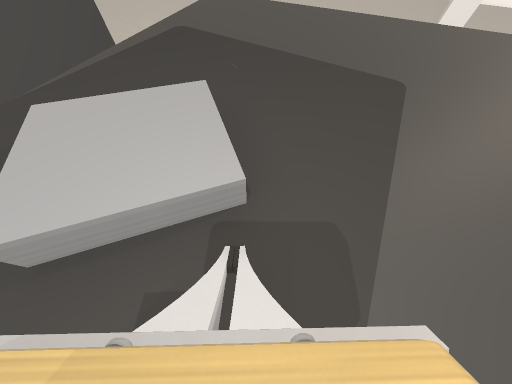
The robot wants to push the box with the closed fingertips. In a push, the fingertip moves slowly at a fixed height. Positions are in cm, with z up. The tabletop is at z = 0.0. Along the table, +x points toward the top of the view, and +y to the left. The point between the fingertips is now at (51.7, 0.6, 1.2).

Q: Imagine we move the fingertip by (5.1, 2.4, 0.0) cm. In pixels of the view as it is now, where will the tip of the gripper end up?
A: (202, 167)

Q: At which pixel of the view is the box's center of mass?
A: (136, 152)

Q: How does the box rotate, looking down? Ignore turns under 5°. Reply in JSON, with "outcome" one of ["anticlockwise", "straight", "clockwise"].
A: {"outcome": "anticlockwise"}
